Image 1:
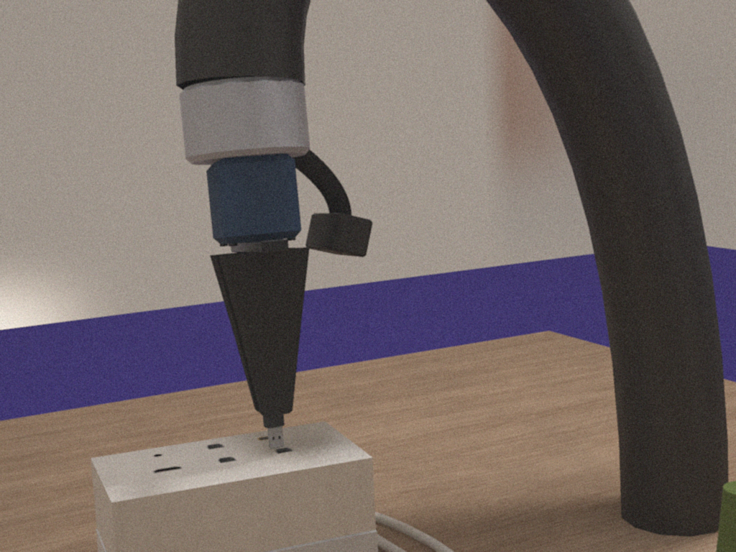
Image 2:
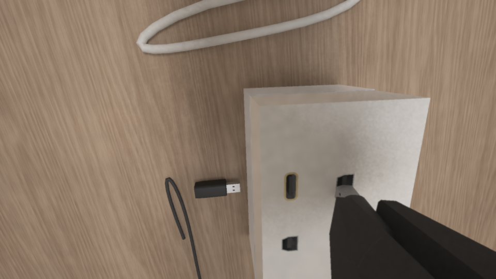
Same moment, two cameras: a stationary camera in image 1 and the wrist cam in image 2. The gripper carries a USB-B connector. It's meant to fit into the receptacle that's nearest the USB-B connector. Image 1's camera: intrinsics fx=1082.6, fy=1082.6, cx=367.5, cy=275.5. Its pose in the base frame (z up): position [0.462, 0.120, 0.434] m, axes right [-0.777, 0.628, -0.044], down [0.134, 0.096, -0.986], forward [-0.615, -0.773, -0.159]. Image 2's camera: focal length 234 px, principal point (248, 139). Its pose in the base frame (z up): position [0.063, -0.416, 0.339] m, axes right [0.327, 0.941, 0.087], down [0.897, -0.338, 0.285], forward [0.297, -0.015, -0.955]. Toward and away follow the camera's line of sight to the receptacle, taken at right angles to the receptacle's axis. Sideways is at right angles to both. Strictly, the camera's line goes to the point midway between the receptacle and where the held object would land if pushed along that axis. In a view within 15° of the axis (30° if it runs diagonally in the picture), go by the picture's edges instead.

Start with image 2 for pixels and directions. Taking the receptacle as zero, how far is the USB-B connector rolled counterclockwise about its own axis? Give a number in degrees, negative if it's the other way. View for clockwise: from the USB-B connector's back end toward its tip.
-5

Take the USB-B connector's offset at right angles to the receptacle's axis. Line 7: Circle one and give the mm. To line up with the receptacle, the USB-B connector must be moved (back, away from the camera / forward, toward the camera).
Forward, toward the camera, 1 mm

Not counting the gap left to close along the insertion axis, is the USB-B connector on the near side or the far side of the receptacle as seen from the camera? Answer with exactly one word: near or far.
far
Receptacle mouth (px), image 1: (283, 450)
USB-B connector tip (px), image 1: (276, 446)
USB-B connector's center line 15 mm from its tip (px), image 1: (273, 420)
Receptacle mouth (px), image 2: (345, 182)
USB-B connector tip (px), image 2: (342, 192)
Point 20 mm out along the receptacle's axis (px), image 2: (368, 205)
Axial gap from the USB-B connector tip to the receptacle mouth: 2 mm
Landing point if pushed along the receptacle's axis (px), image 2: (340, 189)
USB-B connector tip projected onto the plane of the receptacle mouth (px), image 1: (276, 450)

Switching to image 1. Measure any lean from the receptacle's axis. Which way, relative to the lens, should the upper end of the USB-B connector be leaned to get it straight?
Toward the lens

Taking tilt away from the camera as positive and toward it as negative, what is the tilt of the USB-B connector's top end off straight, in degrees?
+6°

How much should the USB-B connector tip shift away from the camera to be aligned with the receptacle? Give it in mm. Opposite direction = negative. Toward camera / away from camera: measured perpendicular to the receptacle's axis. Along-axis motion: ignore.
-1
